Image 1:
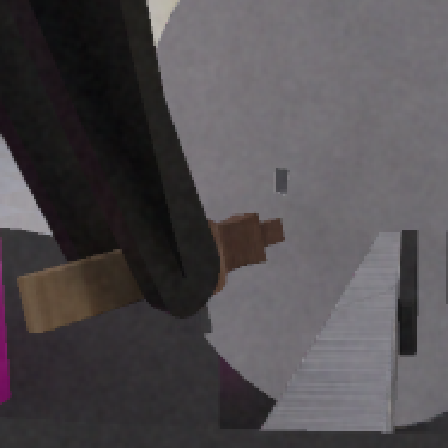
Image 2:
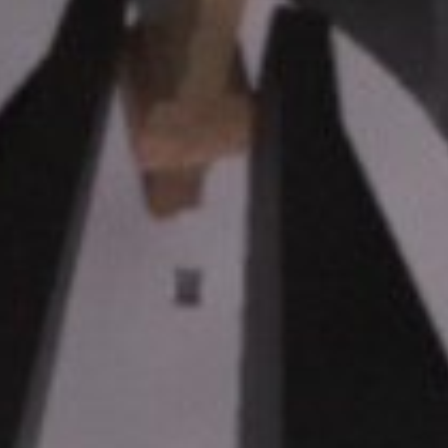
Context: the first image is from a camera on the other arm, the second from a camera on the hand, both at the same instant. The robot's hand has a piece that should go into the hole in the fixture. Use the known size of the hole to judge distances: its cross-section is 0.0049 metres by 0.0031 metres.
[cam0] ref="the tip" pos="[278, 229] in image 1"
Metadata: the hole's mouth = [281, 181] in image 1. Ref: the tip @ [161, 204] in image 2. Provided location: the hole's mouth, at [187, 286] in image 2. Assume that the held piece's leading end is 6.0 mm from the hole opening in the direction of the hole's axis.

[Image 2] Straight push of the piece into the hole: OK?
Not yet. Turn the piece 14.2° clockwise, as seen from its back end. Shift the piece 5 mm to the right and 7 mm toward the viewer. Then guide it straight in.

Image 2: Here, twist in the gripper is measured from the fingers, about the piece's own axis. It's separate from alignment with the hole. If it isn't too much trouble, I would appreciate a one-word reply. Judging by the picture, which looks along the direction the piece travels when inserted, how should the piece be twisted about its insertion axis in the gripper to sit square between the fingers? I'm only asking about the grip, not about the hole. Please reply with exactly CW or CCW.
CW

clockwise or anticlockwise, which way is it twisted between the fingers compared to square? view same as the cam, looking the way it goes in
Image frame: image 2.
anticlockwise
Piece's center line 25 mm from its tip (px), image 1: [187, 257]
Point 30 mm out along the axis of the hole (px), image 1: [174, 208]
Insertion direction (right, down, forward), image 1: [0.55, -0.12, 0.82]
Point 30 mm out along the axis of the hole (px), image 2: [220, 181]
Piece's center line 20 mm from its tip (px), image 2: [177, 126]
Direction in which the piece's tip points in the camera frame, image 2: [-0.16, 0.56, 0.81]
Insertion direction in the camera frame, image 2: [-0.16, 0.56, 0.81]
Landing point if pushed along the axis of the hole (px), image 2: [157, 224]
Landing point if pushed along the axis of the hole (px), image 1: [297, 223]

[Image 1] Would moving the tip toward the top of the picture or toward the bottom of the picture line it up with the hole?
Up

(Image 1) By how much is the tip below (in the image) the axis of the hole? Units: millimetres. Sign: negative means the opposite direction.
9
